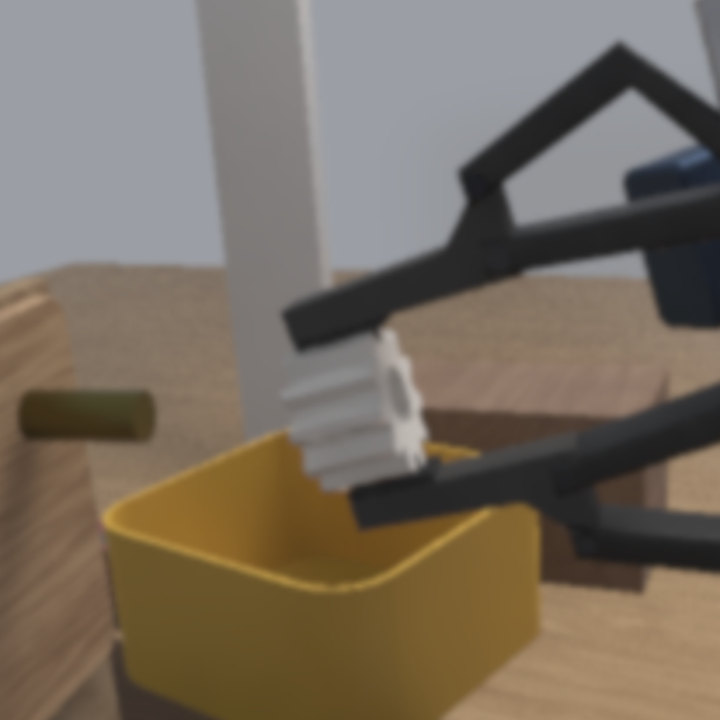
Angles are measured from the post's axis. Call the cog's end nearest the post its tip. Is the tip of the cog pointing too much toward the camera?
No
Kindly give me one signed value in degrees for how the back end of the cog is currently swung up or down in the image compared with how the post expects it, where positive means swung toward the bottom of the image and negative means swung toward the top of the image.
-14.6°
